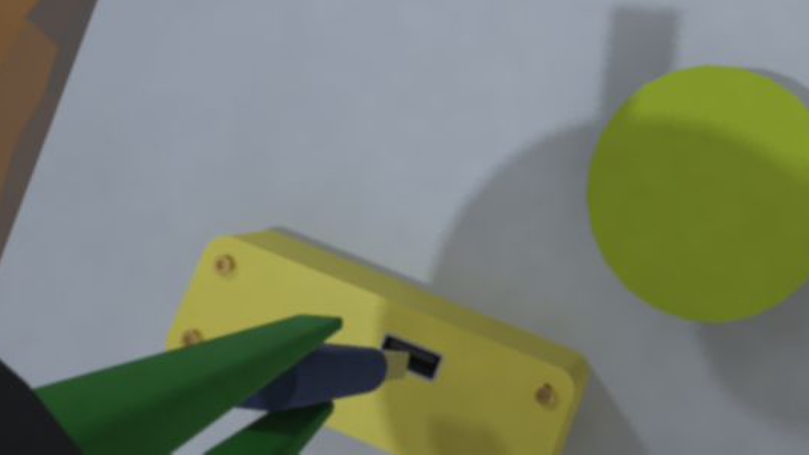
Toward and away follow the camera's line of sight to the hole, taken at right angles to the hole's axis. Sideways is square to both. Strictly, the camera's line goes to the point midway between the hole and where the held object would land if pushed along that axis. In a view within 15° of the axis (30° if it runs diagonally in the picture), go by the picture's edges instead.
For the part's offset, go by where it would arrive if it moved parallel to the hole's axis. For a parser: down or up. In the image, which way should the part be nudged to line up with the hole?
down

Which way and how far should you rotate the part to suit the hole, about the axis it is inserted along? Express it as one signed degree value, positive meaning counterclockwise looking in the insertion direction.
-16°

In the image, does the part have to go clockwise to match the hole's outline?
Yes.

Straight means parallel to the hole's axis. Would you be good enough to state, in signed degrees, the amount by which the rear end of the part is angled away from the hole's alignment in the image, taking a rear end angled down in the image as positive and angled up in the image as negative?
-10°

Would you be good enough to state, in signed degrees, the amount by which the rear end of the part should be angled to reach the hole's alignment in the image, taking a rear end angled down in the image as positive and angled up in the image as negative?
+10°
